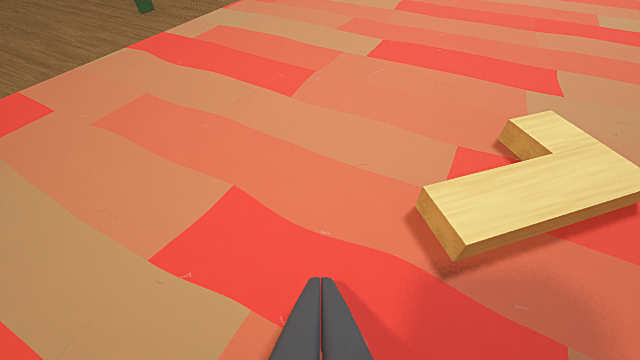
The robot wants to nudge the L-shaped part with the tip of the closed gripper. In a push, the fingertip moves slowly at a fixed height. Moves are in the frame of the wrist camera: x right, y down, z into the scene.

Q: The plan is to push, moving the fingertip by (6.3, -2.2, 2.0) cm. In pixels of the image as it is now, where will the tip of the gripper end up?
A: (469, 212)

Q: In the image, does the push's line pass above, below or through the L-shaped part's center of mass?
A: Through it

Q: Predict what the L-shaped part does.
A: It slides along with almost no turn.
